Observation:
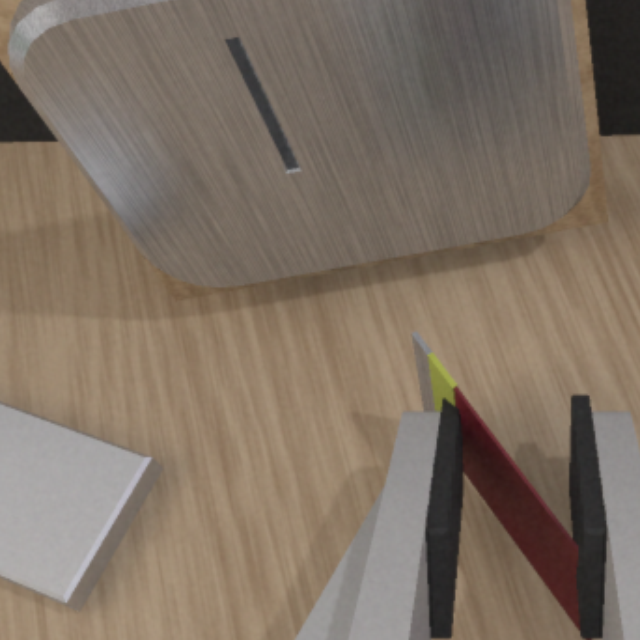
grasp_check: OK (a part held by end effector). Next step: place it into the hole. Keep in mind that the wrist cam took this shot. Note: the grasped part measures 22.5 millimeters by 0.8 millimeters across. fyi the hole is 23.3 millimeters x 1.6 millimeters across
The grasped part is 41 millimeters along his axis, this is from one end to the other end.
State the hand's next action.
Tilt the part's tail end 26° left and 5° away from the camera, pivoting on its tip. Turn it 8° counterclockwise, as seen from its tail end. Move the part 18.1 mm left and 26.0 mm toward the camera. Then guide it straight in.
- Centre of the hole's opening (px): (264, 110)
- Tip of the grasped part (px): (421, 379)
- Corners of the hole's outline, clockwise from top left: (224, 41), (237, 39), (299, 169), (287, 171)
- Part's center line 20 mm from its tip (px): (500, 486)
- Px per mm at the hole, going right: 8.1
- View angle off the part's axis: 60°
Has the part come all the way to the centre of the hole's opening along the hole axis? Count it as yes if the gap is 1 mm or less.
No
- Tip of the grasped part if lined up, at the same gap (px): (268, 272)
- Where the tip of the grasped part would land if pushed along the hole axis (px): (407, 234)
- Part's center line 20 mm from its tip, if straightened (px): (433, 511)
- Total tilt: 27°
